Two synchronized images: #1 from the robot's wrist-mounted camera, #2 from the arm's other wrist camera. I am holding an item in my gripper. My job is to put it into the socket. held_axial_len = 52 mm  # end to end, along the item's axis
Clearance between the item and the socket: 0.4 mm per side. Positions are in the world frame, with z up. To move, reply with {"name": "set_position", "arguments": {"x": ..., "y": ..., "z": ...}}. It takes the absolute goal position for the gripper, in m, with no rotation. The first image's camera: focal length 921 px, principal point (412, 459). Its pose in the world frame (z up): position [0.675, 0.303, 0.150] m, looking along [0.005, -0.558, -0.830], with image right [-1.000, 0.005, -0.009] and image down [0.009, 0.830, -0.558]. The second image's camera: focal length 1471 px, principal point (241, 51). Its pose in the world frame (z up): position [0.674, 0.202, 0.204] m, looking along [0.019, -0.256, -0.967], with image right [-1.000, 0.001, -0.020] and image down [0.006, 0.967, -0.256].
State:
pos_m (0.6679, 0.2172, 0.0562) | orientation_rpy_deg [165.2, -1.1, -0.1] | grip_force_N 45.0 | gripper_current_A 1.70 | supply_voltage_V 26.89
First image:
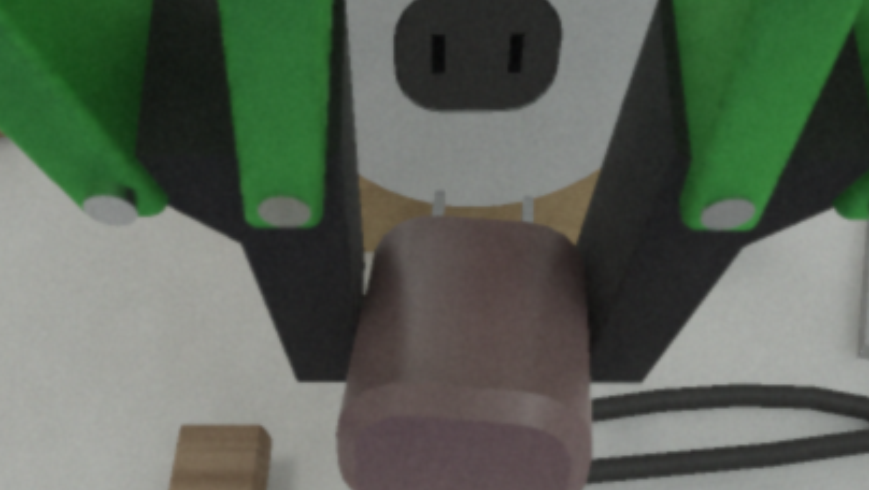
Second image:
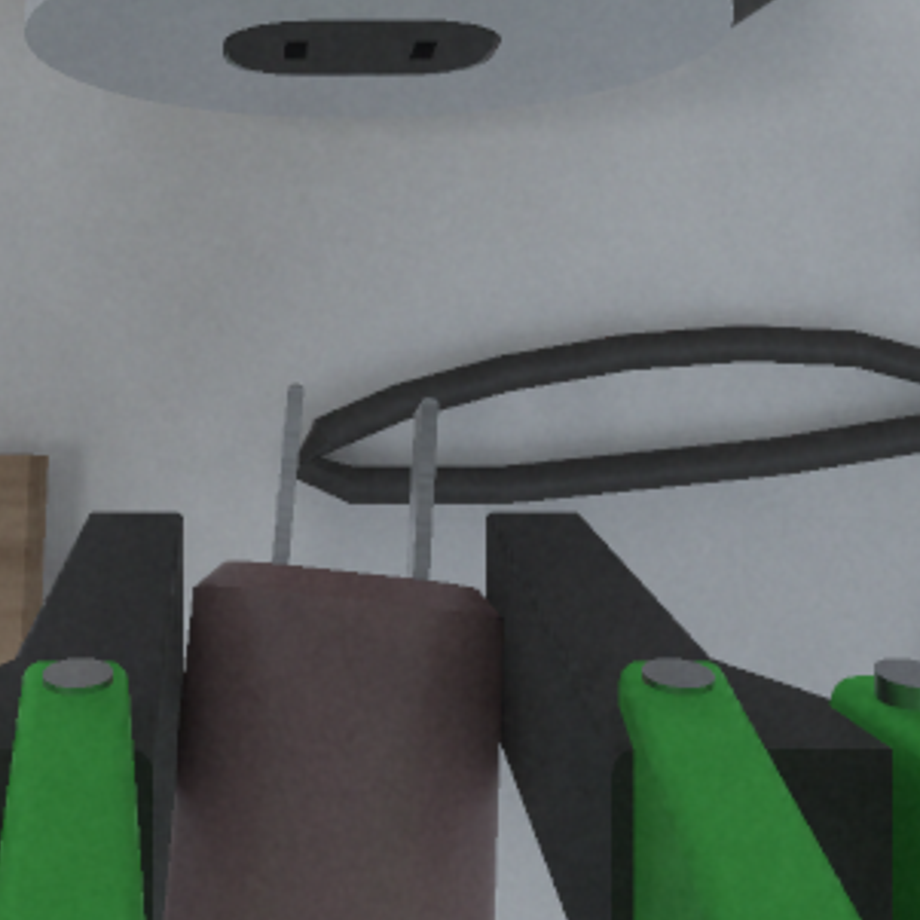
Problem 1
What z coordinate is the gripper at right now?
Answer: 0.0562 m
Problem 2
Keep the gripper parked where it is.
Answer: {"name": "set_position", "arguments": {"x": 0.6679, "y": 0.2172, "z": 0.0562}}
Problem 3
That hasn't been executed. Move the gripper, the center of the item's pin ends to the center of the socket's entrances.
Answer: {"name": "set_position", "arguments": {"x": 0.6675, "y": 0.1837, "z": 0.0599}}
